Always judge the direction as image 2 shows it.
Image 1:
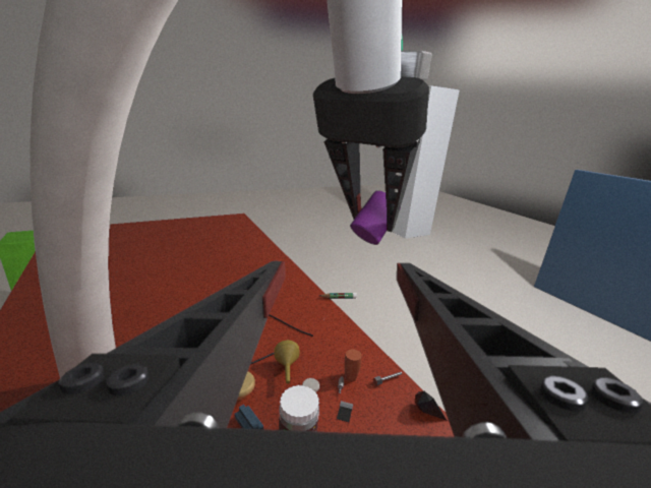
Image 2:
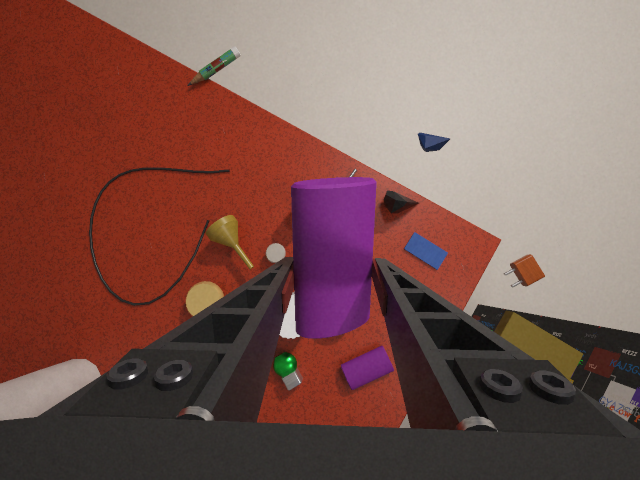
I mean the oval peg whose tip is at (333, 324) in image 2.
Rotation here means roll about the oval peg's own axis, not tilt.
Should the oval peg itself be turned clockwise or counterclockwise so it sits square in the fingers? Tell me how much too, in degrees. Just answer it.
Clockwise, 30°
